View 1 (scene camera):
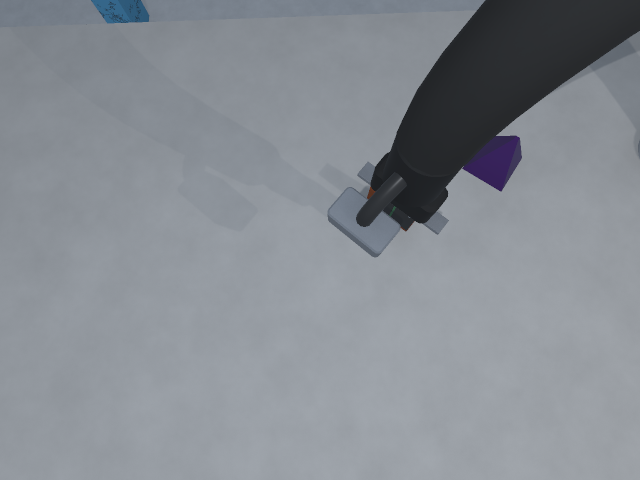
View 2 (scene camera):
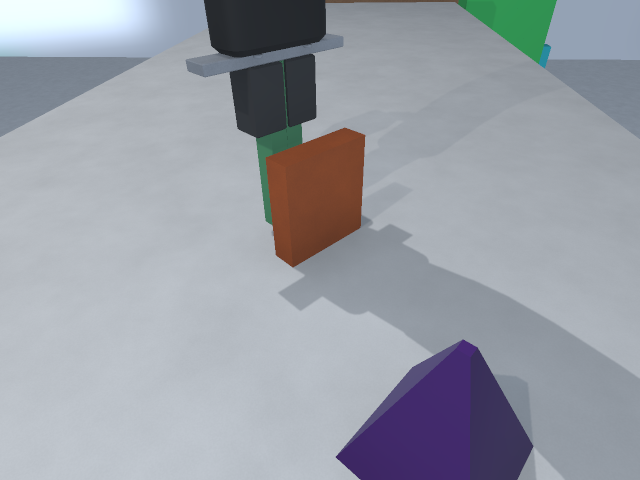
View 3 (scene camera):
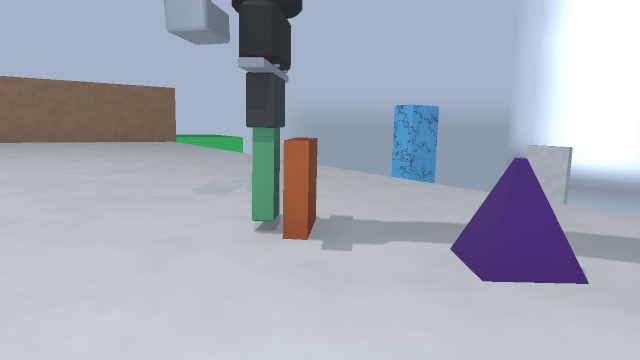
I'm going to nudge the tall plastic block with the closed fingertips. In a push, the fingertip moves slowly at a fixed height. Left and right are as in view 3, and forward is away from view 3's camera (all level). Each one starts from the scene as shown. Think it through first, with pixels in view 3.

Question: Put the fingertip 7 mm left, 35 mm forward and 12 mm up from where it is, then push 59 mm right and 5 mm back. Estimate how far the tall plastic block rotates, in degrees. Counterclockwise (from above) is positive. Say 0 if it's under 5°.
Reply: Center of mass: (301, 184)
Path: (263, 195) to (331, 198)
Looking along the push, its line passes 25 mm left of the center of mass.
Pushing on the left turns it clockwise.
Answer: -54

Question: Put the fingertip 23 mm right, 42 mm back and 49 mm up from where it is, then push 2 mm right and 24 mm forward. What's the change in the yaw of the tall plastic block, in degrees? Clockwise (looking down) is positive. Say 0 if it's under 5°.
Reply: Center of mass: (301, 184)
Path: (292, 161) to (297, 158)
The line of the push goes through the center of mass.
That leaves almost no lever to turn it.
Answer: 0

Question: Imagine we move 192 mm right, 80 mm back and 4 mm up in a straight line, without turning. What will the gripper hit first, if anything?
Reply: Path of the gripper's tip: (266, 218) to (574, 249)
Height above the table: 9 mm to 13 mm
After 10 mm, a finger hits the tall plastic block at (288, 200).
Answer: The tall plastic block

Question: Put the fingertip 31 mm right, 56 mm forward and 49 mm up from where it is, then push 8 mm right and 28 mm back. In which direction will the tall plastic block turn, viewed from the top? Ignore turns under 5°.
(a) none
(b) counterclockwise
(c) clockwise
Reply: Center of mass: (301, 184)
Path: (308, 151) to (317, 154)
Looking along the push, its line passes 18 mm left of the center of mass.
Pushing on the left turns it clockwise.
Answer: c
